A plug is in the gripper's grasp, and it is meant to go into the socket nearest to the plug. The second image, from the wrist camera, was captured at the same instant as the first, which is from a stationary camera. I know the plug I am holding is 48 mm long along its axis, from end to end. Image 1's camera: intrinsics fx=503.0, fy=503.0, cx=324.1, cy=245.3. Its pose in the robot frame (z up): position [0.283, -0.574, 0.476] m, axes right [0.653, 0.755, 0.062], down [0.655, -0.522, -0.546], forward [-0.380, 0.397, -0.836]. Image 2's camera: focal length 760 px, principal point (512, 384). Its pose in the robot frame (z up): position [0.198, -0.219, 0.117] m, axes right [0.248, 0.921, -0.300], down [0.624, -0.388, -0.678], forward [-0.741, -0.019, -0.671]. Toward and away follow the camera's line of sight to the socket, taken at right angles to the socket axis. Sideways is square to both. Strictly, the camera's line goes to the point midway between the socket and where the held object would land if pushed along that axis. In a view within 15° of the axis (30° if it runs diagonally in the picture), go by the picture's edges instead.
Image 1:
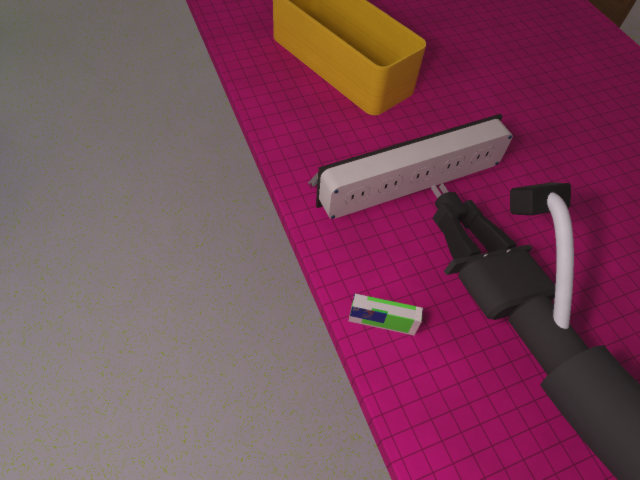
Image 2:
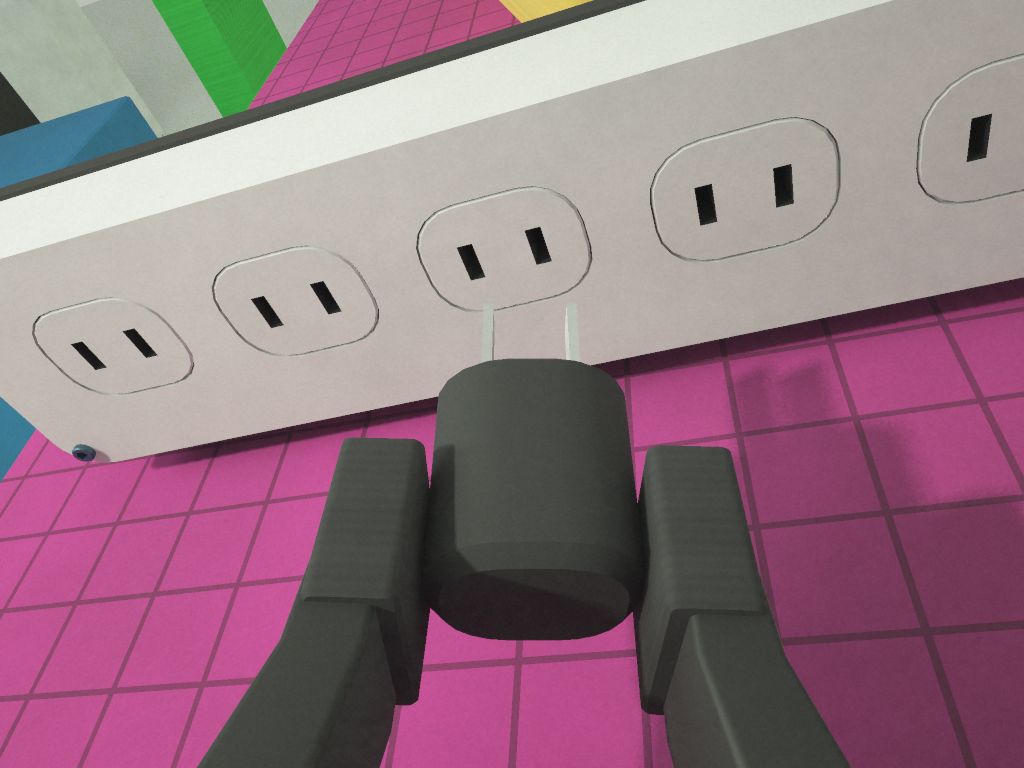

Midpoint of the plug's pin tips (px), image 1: (436, 185)
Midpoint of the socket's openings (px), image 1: (422, 174)
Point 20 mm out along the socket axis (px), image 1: (431, 186)
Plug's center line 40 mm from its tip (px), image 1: (454, 213)
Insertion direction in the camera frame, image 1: [-0.41, -0.78, 0.48]
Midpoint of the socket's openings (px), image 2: (504, 254)
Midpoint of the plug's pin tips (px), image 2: (529, 316)
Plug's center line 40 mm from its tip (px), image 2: (532, 544)
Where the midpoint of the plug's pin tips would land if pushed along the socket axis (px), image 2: (531, 238)
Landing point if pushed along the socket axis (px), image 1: (427, 172)
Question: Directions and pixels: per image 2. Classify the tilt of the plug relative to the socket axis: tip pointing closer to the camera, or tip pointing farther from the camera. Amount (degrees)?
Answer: Closer, 4°
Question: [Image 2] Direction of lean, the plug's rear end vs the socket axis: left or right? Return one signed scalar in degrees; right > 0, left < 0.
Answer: 1
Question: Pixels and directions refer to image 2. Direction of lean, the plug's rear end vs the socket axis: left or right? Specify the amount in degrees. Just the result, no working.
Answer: Right, 1°
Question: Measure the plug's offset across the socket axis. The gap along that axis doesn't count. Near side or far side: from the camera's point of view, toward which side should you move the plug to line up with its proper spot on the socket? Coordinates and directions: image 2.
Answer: Far side
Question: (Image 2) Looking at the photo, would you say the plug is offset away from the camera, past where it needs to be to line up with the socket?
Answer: No
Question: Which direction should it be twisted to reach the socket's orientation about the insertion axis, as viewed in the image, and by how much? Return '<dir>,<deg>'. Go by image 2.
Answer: counterclockwise,17
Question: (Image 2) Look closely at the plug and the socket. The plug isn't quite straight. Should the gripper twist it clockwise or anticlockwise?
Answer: anticlockwise
